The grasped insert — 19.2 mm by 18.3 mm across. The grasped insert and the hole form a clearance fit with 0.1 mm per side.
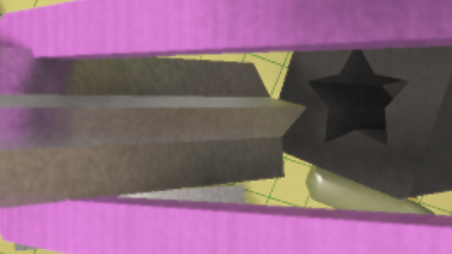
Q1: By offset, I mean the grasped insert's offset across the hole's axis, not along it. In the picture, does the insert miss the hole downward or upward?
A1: It misses downward in the picture.
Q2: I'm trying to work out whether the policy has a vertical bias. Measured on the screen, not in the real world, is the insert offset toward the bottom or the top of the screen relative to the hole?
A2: Bottom
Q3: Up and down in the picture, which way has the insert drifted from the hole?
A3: Down
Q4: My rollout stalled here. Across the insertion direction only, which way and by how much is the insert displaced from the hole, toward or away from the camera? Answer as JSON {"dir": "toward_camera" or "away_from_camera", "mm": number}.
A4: {"dir": "away_from_camera", "mm": 5}
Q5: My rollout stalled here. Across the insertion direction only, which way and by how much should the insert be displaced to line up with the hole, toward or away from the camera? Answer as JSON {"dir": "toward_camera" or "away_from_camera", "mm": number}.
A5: {"dir": "toward_camera", "mm": 5}
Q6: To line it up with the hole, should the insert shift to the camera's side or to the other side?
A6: the camera's side
